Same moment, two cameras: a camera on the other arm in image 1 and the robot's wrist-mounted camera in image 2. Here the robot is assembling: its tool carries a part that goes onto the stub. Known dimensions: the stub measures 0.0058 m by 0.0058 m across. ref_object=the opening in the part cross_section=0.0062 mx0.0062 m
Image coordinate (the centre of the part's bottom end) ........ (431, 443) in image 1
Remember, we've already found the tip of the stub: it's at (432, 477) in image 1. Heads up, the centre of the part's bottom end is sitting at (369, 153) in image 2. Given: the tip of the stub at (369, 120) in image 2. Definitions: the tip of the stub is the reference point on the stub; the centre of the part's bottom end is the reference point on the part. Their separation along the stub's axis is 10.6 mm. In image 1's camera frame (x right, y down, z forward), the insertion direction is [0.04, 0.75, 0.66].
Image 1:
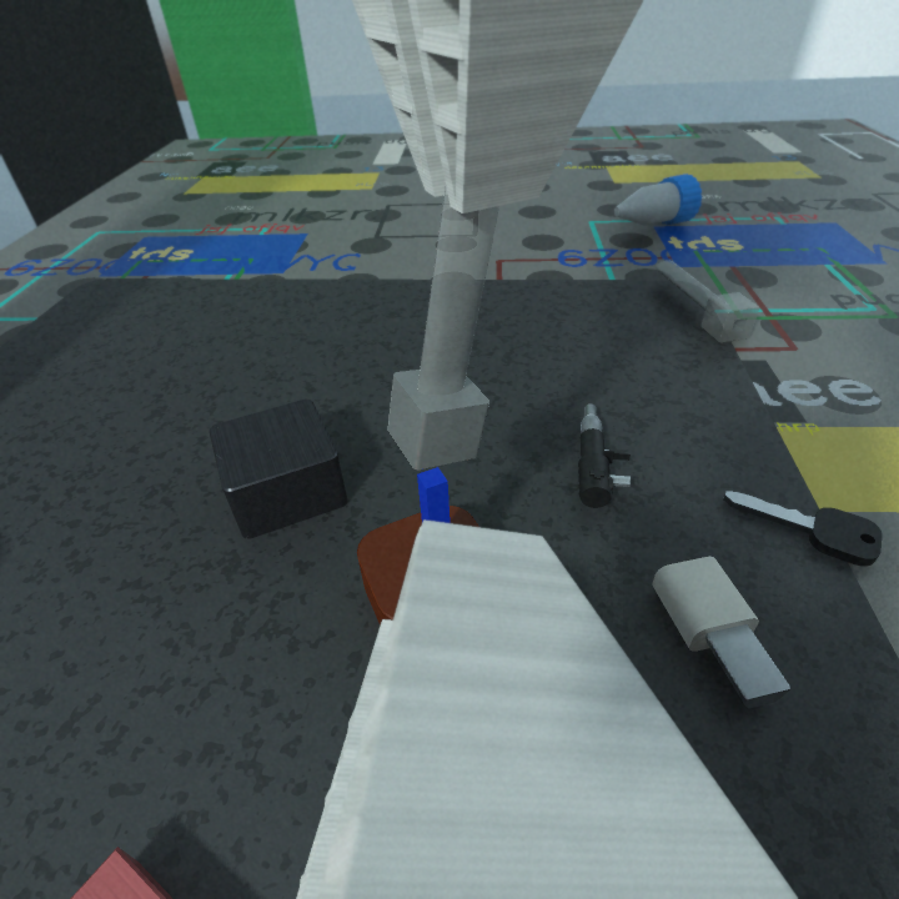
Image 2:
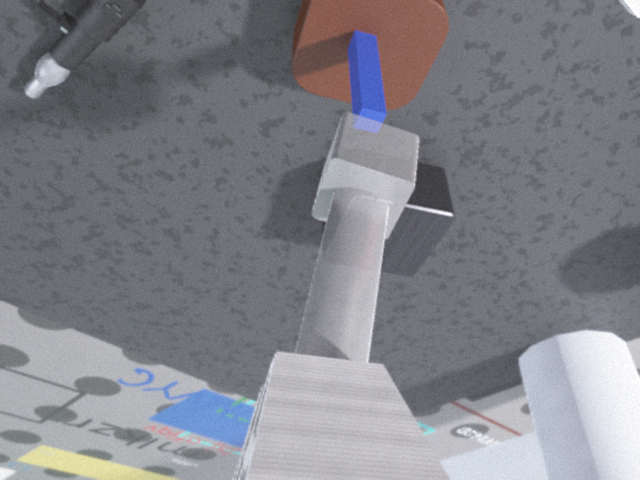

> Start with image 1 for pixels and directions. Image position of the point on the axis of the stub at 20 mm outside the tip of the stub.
(427, 413)
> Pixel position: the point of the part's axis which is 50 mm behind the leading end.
(467, 227)
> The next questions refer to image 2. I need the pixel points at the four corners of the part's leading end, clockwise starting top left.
(344, 109), (421, 135), (393, 191), (323, 169)
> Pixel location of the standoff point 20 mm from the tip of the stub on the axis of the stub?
(376, 184)
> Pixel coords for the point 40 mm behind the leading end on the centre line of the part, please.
(342, 299)
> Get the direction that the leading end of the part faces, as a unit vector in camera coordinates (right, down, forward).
[0.17, -0.71, 0.68]
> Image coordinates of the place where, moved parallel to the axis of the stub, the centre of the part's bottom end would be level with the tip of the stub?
(366, 121)
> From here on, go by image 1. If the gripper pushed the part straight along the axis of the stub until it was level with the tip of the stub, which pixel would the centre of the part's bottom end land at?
(434, 476)
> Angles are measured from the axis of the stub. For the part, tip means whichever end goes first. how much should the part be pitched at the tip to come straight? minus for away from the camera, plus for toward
-2.9°
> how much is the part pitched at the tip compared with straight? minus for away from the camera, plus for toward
+2.9°
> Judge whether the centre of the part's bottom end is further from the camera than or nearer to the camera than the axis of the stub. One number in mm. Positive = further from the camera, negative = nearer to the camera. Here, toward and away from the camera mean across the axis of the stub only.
0.5
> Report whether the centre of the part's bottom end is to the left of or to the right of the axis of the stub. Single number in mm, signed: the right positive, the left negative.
0.5
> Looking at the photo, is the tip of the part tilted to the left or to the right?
To the left.
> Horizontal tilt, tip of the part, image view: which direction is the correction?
Right
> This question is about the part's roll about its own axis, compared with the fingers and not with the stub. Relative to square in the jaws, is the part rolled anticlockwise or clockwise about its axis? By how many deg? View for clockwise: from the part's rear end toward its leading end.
anticlockwise, 0.2°
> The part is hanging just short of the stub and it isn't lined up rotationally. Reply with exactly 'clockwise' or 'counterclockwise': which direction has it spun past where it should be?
counterclockwise
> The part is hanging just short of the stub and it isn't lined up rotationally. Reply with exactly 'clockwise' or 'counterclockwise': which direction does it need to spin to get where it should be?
clockwise
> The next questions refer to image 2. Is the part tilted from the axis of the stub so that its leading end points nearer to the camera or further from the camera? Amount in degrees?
further, 6.1°
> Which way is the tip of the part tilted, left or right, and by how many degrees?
Right, 9.8 degrees
